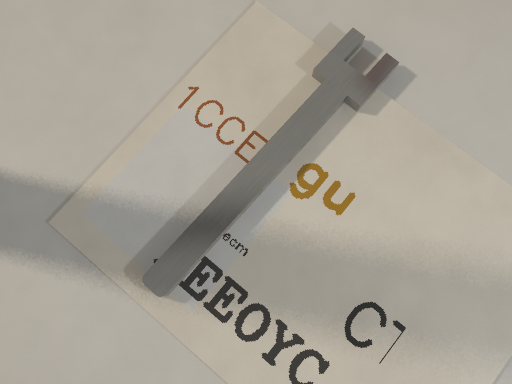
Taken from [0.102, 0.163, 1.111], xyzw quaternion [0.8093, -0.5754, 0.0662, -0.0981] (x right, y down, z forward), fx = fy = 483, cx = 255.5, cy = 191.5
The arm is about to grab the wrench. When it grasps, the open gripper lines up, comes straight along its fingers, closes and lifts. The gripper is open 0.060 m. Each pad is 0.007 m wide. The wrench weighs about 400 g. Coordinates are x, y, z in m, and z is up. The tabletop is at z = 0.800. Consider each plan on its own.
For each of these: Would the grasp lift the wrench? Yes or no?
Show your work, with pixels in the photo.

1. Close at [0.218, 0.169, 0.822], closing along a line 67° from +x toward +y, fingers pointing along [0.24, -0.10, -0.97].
Open fingertips: [274, 100] and [346, 159]
Their height above the table: 0.022 m
Way in: clear.
Between the pads: nothing. They close 0.010 m short of it.
Answer: No

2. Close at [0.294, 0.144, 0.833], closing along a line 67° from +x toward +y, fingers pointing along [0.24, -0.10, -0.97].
Open fingertips: [348, 1] and [422, 57]
Their height above the table: 0.033 m
Way in: clear.
Between the pads: nothing. They close 0.082 m to the side of it.
Answer: No

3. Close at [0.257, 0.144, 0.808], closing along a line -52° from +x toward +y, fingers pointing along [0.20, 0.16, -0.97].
Open fingertips: [319, 108] and [401, 82]
Their height above the table: 0.008 m
Way in: a finger hits the wrench at [319, 112].
Answer: No
